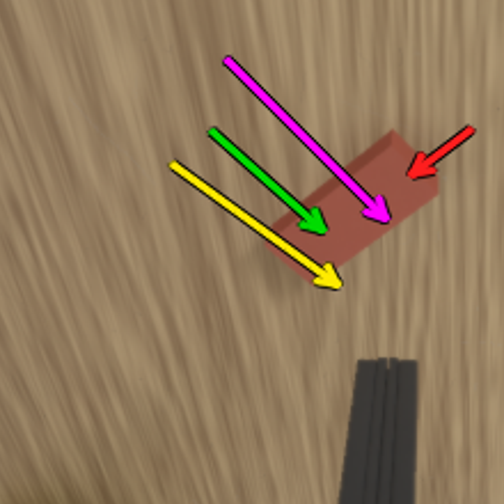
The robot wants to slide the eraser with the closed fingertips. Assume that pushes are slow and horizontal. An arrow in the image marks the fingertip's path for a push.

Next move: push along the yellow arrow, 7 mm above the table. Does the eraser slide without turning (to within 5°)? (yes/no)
no
